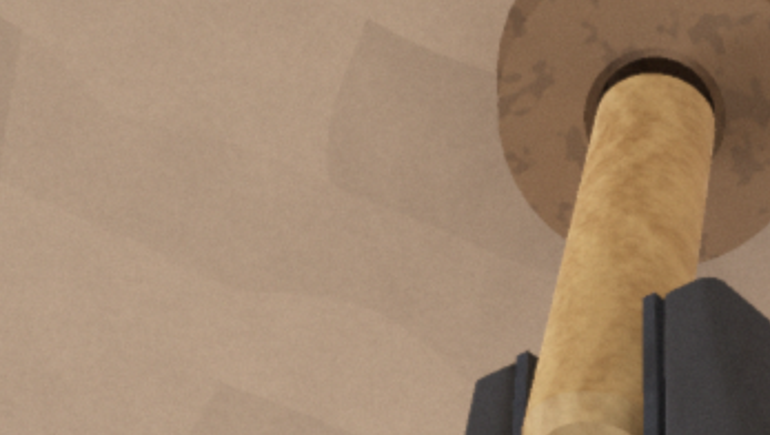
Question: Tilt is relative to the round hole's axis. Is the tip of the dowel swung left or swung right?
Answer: It's swung right.
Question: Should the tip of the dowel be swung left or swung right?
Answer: It should be swung left.
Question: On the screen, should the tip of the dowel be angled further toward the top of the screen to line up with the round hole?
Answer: No
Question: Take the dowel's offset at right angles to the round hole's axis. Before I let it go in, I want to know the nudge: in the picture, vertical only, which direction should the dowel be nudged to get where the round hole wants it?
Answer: Down
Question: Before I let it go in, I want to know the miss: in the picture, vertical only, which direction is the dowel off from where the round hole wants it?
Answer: Up
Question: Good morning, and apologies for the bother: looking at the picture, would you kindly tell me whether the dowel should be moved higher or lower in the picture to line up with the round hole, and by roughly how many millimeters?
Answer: Lower, by 0.6 mm
